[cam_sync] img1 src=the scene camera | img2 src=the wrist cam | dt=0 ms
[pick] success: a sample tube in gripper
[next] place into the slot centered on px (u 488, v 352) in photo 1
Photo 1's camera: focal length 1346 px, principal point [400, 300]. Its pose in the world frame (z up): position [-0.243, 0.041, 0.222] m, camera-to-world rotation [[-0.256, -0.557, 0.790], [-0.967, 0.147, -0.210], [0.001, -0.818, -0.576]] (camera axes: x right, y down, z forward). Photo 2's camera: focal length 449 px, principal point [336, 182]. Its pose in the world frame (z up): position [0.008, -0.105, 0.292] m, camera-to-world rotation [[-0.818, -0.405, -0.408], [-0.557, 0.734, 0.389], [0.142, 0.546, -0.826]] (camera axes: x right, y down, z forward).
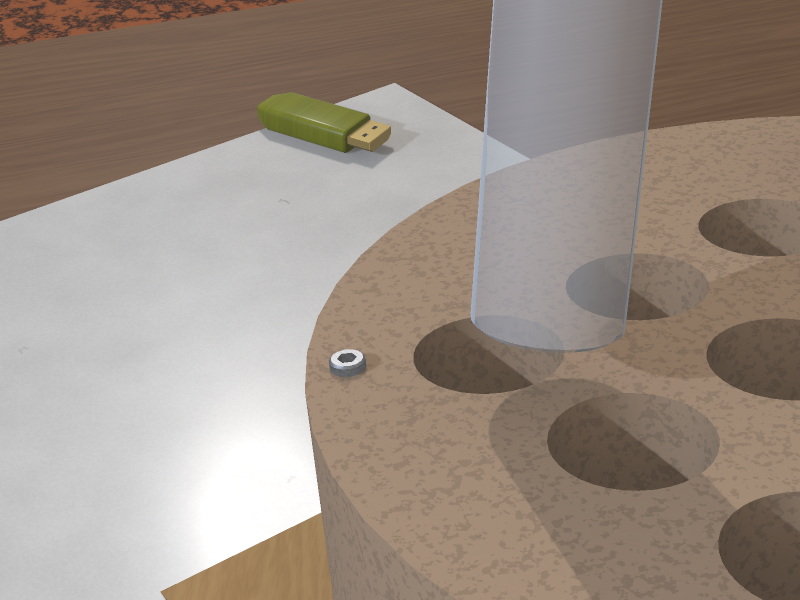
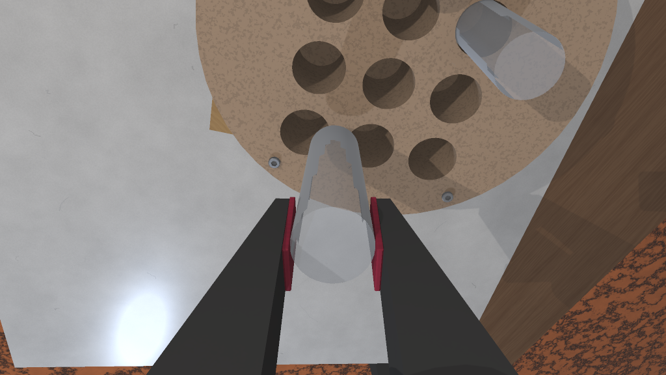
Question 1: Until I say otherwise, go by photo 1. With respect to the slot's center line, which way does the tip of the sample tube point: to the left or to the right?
left
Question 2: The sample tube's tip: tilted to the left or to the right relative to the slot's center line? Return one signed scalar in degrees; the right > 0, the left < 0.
-7
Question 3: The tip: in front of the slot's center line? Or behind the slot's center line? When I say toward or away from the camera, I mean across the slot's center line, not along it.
in front
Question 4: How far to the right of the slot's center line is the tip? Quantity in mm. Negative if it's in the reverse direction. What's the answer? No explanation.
10.0
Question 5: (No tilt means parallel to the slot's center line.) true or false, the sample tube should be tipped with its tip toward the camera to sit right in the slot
false
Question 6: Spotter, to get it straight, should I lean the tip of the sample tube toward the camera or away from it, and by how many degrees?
Away from the camera, 9°
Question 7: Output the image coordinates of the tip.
[546, 326]
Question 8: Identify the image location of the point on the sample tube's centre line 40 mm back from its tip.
[569, 82]
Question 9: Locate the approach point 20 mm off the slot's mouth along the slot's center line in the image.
[482, 251]
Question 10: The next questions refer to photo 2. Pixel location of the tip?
[334, 148]
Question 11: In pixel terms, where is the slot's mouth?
[305, 132]
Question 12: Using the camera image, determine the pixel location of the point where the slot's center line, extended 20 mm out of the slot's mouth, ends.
[302, 150]
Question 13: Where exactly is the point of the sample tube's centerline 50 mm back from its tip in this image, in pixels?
[333, 181]
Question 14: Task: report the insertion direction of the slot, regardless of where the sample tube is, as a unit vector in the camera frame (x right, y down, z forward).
[-0.01, -0.52, 0.85]
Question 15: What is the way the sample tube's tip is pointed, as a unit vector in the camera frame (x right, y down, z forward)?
[0.00, -0.34, 0.94]
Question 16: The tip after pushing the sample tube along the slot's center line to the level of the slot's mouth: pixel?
[334, 138]
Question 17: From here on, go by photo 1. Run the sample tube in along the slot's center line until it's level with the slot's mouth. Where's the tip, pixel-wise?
[549, 388]
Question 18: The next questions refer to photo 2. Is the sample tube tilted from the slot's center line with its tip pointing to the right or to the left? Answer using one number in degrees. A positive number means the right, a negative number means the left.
1
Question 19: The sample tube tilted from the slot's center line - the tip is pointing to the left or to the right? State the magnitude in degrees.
right, 1°
